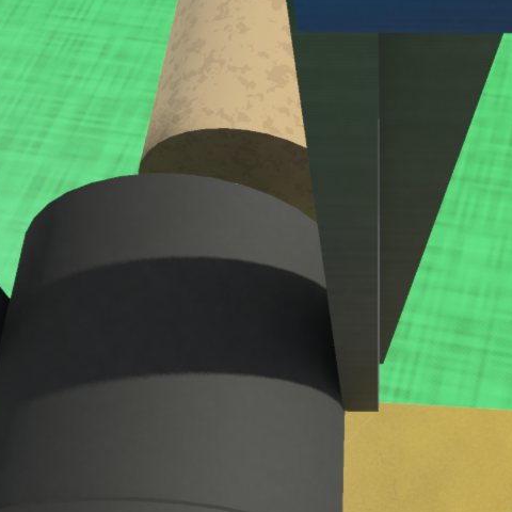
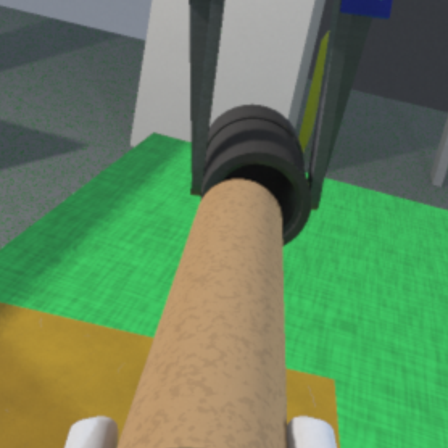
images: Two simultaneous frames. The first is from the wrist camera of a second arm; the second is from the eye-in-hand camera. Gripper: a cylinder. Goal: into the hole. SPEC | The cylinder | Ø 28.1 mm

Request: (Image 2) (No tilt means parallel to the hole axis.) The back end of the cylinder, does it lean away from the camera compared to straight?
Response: No
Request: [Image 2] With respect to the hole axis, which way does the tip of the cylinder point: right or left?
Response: right
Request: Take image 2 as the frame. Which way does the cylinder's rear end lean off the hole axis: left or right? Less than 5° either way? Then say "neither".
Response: neither
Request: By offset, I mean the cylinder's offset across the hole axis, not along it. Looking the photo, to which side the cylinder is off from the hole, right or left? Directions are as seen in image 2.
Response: Left
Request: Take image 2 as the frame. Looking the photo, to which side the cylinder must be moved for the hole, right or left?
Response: Right
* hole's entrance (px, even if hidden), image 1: (189, 272)
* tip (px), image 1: (247, 195)
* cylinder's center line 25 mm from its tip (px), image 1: (271, 49)
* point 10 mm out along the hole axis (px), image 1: (197, 207)
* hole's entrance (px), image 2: (256, 203)
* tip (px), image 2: (239, 220)
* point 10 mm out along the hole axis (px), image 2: (257, 216)
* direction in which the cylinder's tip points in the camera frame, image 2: [0.07, -0.21, 0.97]
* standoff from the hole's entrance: 12.6 mm
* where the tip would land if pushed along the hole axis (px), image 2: (238, 204)
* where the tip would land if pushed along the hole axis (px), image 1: (239, 276)
